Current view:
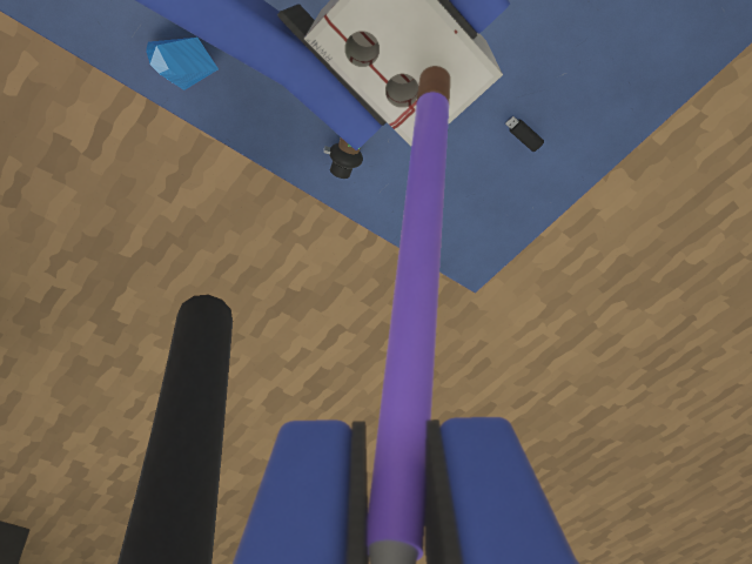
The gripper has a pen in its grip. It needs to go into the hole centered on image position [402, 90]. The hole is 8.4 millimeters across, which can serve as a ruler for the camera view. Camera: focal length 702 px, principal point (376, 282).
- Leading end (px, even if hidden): (435, 78)
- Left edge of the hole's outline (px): (385, 90)
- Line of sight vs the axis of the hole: 15°
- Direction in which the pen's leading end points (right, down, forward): [0.10, -0.72, 0.69]
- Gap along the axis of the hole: 1 mm
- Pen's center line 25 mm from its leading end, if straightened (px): (439, 108)
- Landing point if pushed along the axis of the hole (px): (435, 77)

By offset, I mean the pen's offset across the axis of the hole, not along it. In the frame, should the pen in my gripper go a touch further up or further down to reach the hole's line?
down

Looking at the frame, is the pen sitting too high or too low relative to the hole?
Too high

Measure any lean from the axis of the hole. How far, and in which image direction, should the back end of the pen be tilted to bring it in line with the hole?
4° to the right

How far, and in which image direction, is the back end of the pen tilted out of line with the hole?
4° to the left

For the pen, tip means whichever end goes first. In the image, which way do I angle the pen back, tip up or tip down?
Tip down

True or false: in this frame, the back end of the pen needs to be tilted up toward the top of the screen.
True

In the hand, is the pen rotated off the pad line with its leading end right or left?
Right
